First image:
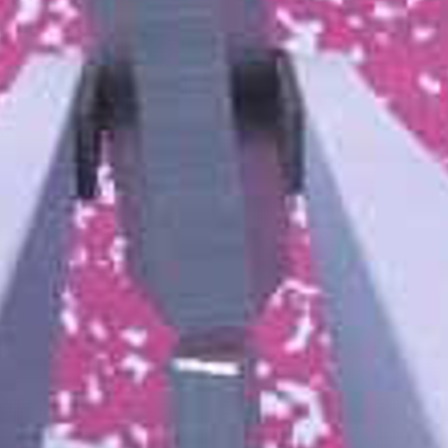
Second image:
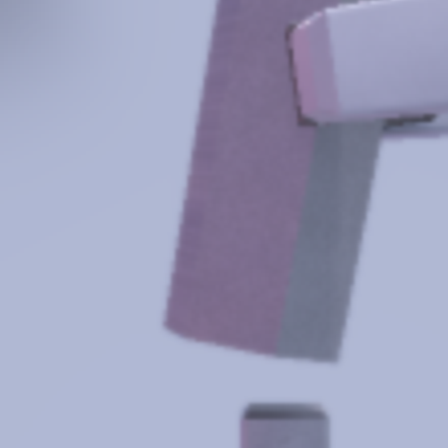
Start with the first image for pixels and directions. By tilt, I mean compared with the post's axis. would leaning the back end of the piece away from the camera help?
yes
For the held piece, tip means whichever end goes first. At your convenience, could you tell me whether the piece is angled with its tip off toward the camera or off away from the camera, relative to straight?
Away
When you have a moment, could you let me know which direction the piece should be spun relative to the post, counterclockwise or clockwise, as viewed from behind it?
Clockwise
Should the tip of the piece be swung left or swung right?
It should be swung left.
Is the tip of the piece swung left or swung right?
It's swung right.
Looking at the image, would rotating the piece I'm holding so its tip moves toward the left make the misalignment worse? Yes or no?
No
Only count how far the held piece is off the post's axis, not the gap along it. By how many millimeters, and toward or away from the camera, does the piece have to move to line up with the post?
4 mm toward the camera.
